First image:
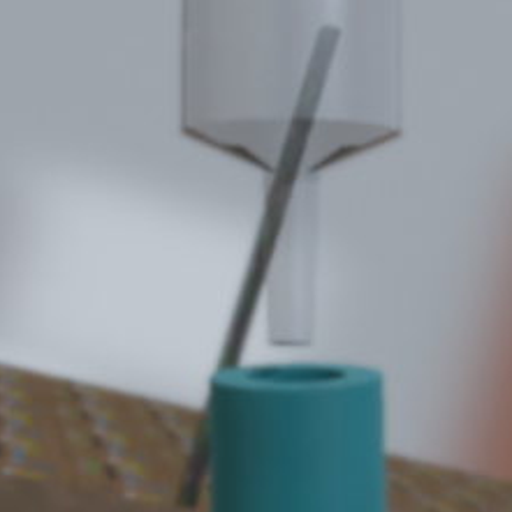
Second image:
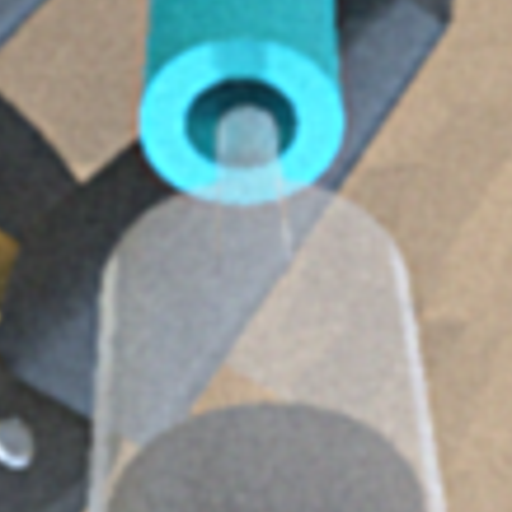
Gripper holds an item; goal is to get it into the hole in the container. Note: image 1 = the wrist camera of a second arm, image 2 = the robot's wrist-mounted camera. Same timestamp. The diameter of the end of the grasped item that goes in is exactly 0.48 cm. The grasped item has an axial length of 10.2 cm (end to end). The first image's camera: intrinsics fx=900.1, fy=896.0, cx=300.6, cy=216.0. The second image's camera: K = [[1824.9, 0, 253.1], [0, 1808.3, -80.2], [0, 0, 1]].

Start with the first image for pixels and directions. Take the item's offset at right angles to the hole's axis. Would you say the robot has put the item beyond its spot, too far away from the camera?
Yes
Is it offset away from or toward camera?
Away
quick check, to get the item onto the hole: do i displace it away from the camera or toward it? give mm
toward the camera, 1.2 mm
